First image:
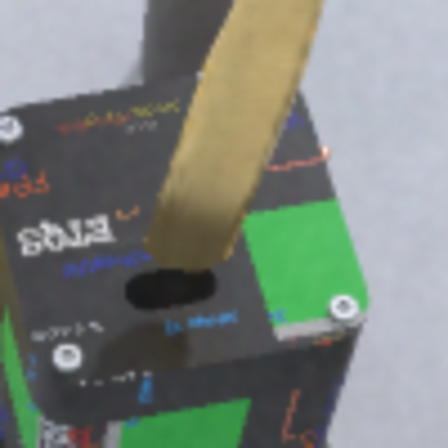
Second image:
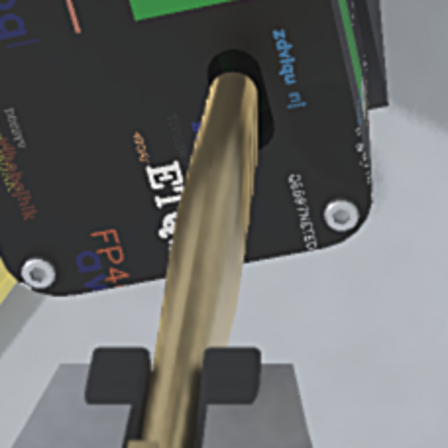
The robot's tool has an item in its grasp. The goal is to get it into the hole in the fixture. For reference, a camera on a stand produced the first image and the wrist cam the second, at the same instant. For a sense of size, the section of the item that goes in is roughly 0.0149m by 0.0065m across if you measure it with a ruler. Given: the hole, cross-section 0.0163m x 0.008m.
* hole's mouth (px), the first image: (171,287)
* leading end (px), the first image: (182,259)
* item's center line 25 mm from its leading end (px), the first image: (213,177)
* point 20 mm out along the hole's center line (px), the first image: (182,223)
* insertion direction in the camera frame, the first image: [0.02, 0.42, 0.91]
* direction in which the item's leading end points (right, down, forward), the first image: [-0.08, 0.41, 0.91]
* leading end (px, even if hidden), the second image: (235,116)
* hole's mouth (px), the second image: (241,101)
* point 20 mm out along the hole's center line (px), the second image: (232,157)
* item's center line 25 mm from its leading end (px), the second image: (223,173)
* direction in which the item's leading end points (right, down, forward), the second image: [0.01, -0.33, 0.94]
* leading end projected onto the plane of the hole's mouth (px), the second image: (238,94)
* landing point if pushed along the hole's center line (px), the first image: (177,286)

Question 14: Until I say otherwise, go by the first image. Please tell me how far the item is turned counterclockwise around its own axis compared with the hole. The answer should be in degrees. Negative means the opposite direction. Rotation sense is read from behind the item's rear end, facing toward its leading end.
-13

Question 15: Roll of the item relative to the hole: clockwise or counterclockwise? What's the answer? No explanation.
clockwise

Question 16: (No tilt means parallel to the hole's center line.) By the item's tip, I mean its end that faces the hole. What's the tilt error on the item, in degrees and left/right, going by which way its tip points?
6° left

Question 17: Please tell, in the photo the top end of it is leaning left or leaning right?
right
